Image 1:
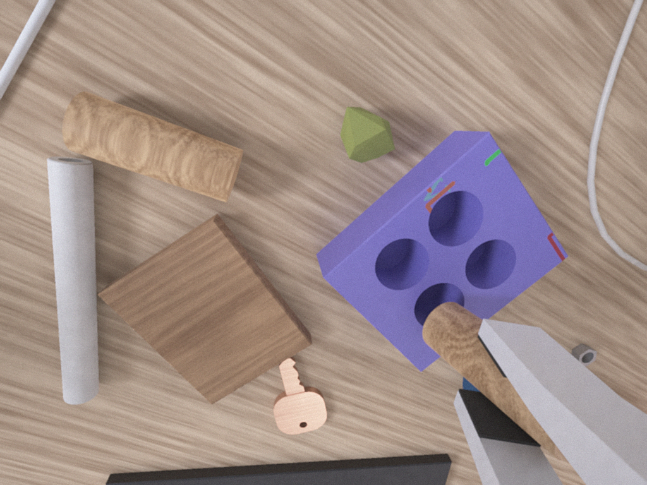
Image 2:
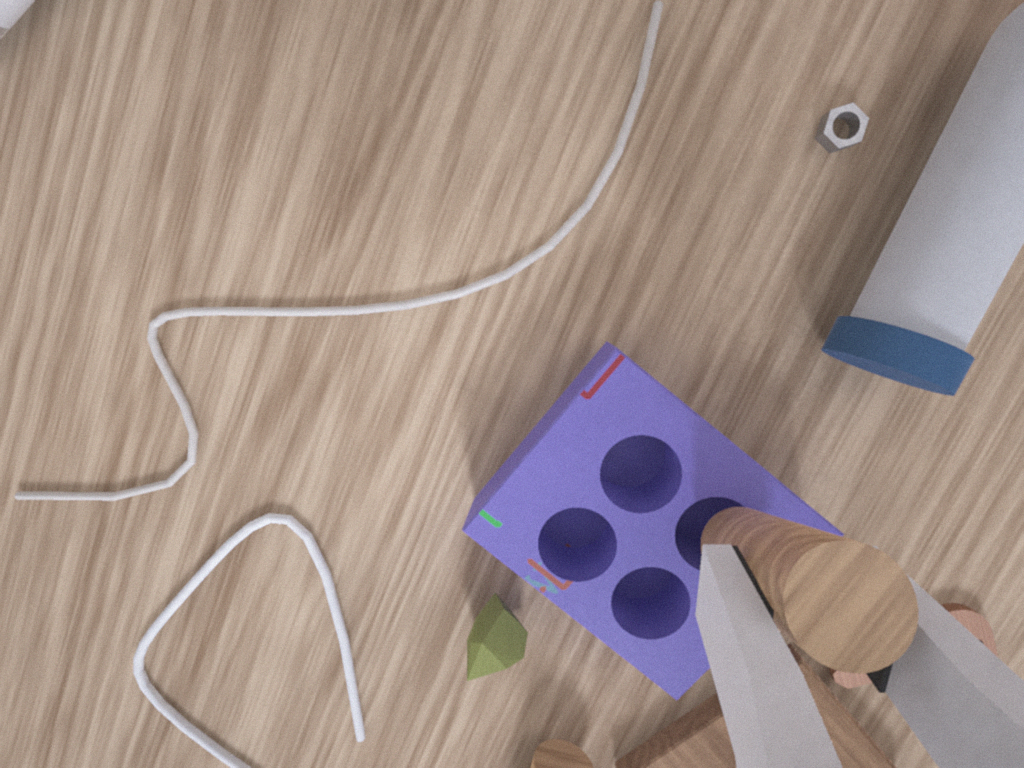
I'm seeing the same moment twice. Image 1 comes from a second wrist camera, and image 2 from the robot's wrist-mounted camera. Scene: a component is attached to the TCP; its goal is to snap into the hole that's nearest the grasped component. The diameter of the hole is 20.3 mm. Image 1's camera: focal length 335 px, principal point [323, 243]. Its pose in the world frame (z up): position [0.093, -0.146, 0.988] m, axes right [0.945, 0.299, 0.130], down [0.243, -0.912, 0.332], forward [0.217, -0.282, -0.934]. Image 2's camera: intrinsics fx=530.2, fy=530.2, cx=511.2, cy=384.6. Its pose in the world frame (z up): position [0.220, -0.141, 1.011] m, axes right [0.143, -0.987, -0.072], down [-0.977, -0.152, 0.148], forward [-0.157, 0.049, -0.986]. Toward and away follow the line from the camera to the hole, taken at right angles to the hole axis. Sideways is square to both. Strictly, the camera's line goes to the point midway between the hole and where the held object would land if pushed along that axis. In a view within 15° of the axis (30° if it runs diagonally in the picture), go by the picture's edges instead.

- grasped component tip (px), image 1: [443, 324]
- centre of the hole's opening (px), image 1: [439, 306]
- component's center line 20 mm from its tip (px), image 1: [486, 357]
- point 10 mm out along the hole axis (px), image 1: [452, 320]
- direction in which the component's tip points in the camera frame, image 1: [-0.39, -0.32, 0.86]
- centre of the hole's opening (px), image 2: [715, 535]
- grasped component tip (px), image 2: [741, 547]
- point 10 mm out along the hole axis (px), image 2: [729, 553]
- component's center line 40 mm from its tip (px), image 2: [821, 590]
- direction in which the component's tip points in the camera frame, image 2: [0.10, 0.12, 0.99]
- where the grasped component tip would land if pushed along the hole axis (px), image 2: [733, 536]
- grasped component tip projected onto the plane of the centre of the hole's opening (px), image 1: [436, 316]
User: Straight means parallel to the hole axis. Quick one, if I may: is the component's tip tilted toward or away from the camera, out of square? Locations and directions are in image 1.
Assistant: Toward
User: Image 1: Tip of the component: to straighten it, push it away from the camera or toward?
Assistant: Away
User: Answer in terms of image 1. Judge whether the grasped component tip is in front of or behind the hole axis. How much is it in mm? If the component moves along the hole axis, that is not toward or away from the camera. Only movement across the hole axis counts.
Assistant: behind, 3 mm
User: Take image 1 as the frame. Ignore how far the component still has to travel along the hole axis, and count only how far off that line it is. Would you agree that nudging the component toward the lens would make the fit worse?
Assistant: No
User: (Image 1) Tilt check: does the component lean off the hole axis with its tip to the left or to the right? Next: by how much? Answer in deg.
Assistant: left, 11.2°
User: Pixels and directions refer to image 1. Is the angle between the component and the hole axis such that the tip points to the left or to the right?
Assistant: left
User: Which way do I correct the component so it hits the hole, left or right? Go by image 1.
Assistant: right
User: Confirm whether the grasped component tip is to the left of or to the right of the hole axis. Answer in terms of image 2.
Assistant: right
